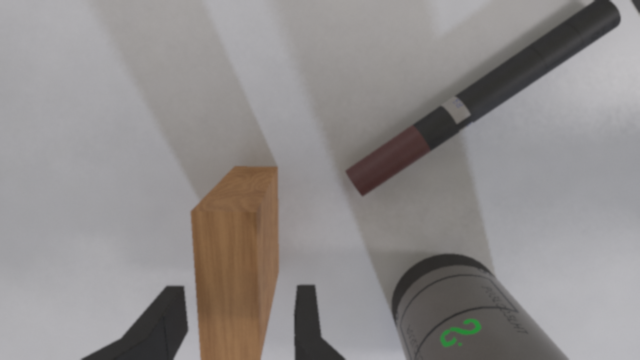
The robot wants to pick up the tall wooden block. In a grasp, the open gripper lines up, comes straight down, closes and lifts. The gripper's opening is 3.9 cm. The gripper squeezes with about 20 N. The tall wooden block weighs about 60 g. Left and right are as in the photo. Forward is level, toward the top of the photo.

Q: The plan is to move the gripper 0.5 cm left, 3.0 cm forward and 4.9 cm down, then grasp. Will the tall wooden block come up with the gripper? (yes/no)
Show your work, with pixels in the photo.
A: Open fingertips: (204, 188) and (290, 188)
Their height above the table: 3.0 cm
Way in: clear.
The fingers overlap it by 4.4 cm from their tips.
Width at the pads: 2.2 cm
Once gripped, the pads press on it head-on.
Weight: about 60 g
Center of mass: (245, 248), 2.6 cm horizontally from the middle of where it's gripped
The pads can hold that.
Answer: yes
